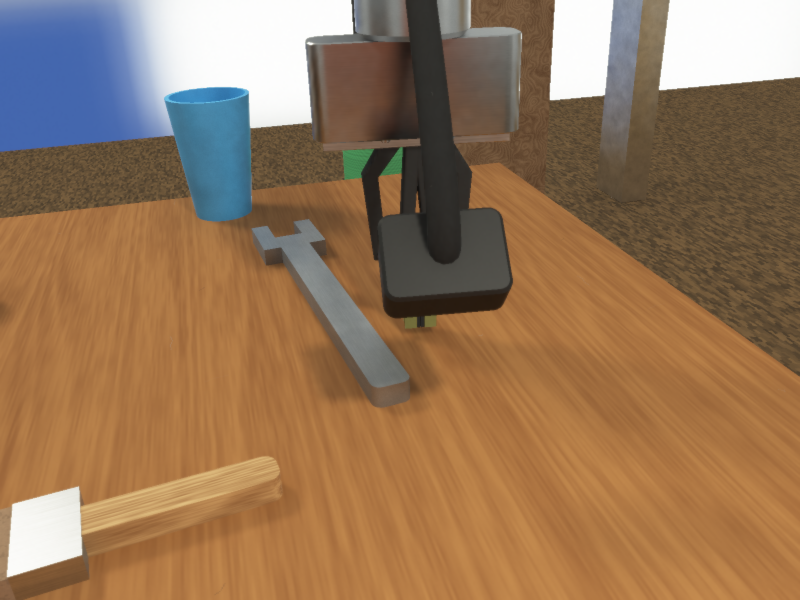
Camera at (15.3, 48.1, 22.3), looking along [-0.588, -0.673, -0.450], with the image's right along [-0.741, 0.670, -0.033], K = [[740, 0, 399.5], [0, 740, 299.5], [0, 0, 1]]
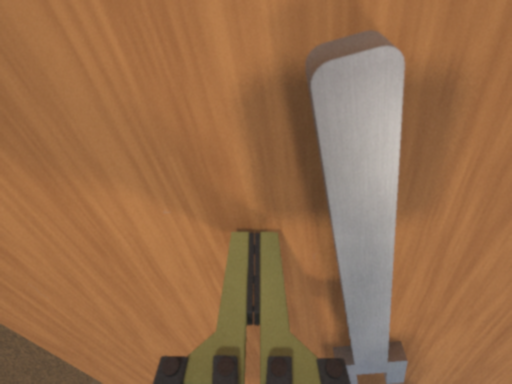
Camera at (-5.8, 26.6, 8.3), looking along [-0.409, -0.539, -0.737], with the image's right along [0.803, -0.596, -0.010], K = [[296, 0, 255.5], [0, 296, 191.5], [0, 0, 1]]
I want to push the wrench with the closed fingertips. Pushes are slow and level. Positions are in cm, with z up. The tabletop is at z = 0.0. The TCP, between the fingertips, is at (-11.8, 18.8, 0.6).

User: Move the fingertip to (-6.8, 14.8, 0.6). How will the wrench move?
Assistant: It slides, and turns clockwise by about 15° (seen from above).

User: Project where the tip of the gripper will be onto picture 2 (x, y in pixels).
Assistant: (406, 245)

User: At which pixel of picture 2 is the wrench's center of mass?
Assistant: (365, 309)
